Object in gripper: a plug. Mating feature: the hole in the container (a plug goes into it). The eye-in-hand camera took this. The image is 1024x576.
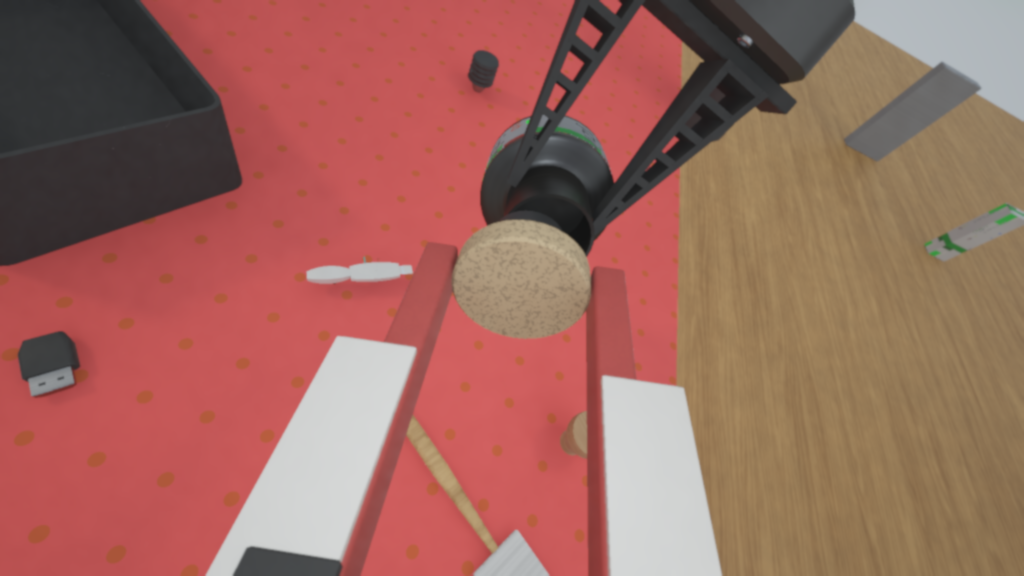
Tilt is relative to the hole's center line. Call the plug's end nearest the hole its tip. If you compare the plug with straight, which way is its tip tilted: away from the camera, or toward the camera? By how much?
Toward the camera, 7 degrees
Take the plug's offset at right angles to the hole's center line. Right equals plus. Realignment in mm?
7.6 mm
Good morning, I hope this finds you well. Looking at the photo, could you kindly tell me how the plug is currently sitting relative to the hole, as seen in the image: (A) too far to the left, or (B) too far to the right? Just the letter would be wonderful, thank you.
A
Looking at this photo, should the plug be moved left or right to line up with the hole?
It should be moved right.
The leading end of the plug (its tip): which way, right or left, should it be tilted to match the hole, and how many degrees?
Left, 4°
